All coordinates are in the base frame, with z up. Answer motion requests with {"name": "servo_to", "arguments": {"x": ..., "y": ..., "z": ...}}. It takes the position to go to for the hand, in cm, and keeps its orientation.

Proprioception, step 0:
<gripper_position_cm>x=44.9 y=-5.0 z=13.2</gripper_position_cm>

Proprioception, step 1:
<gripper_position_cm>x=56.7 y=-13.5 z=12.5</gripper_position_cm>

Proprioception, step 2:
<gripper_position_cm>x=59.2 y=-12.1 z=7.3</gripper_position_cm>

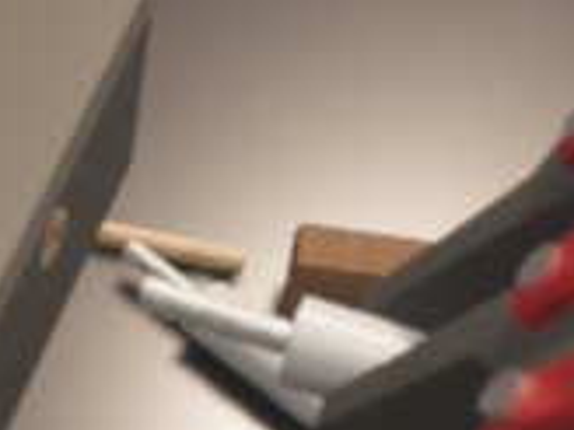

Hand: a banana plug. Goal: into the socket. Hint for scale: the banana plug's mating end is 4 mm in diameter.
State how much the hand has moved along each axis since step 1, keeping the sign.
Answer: x=2.5 y=1.4 z=-5.2
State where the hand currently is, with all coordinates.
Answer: x=59.2 y=-12.1 z=7.3
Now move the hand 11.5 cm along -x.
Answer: {"name": "servo_to", "arguments": {"x": 47.7, "y": -12.1, "z": 7.3}}
